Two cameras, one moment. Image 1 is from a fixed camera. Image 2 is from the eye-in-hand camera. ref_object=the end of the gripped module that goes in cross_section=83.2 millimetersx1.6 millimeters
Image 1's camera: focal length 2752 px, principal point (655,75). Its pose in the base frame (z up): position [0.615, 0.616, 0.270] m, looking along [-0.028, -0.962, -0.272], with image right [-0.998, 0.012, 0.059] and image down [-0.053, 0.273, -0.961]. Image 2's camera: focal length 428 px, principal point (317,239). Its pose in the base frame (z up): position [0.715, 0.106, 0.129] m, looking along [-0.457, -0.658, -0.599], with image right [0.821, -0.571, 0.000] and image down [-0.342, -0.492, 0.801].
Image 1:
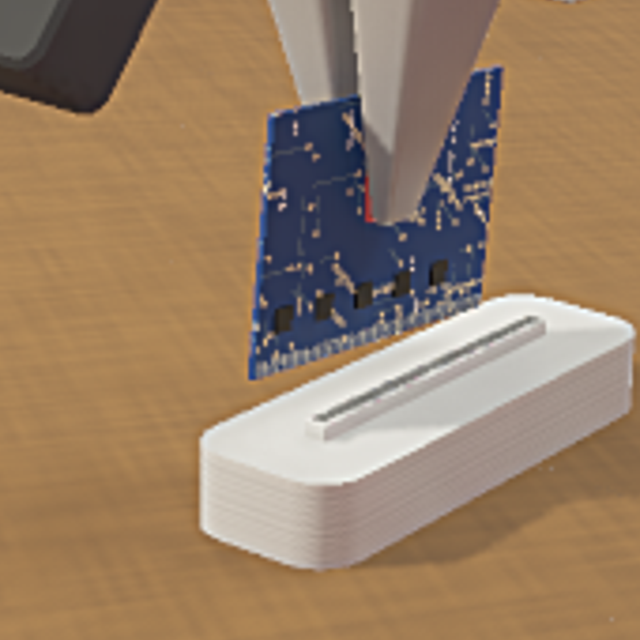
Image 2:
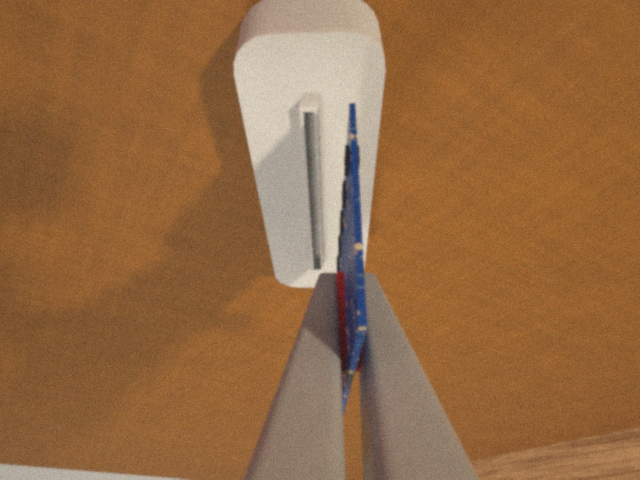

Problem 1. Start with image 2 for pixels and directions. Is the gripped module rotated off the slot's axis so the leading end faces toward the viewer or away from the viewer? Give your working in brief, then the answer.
If it were straight, the gripped module would be seen about 48° from end-on
It's seen about 52° from end-on
Its back end leans 52 - 48 = 4° away from the viewer, so its leading end points toward the viewer
Answer: toward
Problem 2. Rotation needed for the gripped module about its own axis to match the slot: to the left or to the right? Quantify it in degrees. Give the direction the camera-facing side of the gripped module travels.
left, 2°
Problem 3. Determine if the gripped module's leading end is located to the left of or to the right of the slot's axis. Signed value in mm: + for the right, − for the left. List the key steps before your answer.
Leading end at (343,201), slot at (313,207)
Gap along the axis ≈ 6.6 mm
Pushed straight in, it lands at (343,187)
Its miss has a component of 29.7 px to the right
Scale that way ≈ 2.77 px/mm
Offset = 29.7 / 2.77 = 10.7 mm
Answer: 10.7
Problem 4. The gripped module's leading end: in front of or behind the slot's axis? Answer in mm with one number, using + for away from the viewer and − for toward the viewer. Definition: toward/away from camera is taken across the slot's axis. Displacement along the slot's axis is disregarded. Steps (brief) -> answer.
Image 2: leading end at (343,201), slot at (313,207)
Image 1: leading end at (369,341), slot at (432,366)
Let g be the gap along the axis, d the offset away from image 2's camera, and s the offset to the right in image 2
s ≈ 10.7 mm
In image 2 it looks -2.2 mm out along the axis: 0.75 g + 0.66 d - 0.03 s = -2.2
In image 1 it looks -14.8 mm across the axis (right is positive): 0.58 d - 0.81 s = -14.8
Solving: g = 6.8 mm, d = -10.6 mm
Answer: -10.6
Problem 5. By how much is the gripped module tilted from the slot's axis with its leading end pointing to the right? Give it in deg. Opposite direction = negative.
1
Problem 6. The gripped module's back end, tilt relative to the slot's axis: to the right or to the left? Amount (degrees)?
left, 1°
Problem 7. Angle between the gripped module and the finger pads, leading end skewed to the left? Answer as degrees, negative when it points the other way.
-1
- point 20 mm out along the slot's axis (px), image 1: (435,286)
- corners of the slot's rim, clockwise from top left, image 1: (313,418), (527,316), (538,319), (325,421)
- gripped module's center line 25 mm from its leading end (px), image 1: (379,239)
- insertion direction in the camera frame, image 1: [-0.06, 0.96, 0.27]
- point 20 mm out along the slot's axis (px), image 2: (313,251)
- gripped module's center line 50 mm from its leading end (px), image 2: (347,343)
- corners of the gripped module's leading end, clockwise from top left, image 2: (348,108), (354,108), (340,259), (337,259)
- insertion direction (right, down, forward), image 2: [0.00, -0.80, 0.60]
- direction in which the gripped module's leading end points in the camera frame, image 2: [0.01, -0.84, 0.54]
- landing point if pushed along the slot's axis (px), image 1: (369,367)
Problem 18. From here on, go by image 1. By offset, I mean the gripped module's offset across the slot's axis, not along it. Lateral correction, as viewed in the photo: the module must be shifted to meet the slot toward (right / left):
Right
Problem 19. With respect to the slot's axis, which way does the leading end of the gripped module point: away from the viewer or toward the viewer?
toward
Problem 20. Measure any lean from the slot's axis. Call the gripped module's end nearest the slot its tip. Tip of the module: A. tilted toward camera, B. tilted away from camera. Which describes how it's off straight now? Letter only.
A
